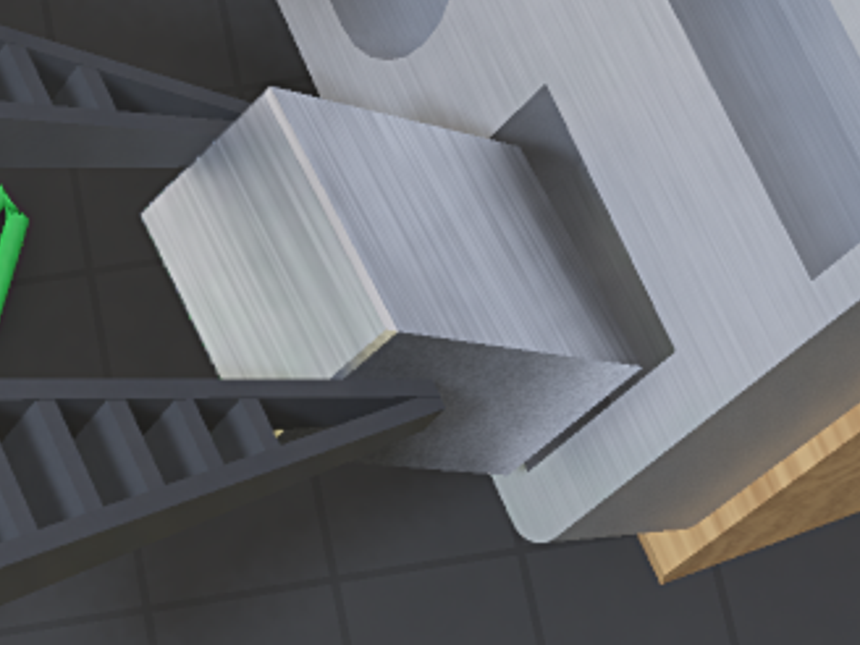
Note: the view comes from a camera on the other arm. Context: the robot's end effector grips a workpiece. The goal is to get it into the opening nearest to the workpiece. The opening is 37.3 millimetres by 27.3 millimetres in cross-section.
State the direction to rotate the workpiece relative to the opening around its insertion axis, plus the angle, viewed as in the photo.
clockwise, 4°

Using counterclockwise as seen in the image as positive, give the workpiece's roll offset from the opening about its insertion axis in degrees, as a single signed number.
4

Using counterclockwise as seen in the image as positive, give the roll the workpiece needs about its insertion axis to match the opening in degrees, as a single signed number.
-4

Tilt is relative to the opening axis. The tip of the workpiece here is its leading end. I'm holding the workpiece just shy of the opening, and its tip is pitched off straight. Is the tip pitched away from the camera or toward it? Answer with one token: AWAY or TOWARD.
AWAY

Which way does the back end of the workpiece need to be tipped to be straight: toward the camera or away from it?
The back end needs to be tipped away from the camera.

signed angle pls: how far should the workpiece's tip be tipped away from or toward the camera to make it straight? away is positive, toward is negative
-9°

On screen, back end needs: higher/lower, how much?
Lower, 6°

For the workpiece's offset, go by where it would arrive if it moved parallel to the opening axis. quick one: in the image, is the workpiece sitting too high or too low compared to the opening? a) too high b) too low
b

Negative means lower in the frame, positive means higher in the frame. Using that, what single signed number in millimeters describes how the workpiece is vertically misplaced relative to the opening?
-3.8 mm

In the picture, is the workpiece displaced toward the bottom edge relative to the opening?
Yes
